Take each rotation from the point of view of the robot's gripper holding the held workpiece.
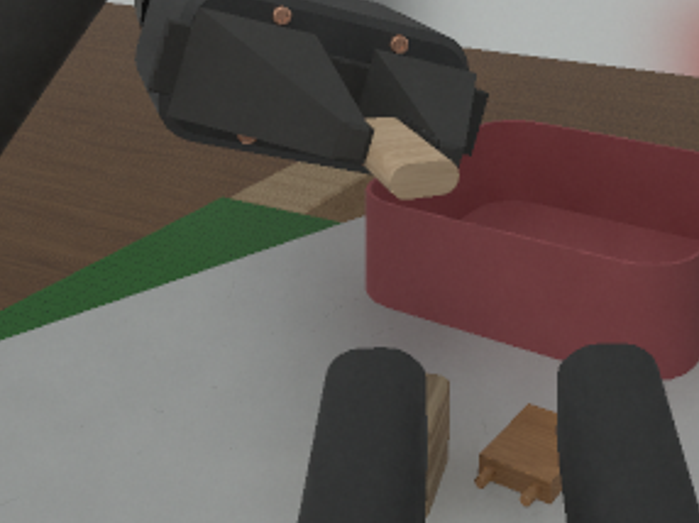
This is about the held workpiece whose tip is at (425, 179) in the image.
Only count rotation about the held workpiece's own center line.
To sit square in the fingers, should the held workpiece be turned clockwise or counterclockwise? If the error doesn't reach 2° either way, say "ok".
counterclockwise

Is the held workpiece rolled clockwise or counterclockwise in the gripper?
clockwise
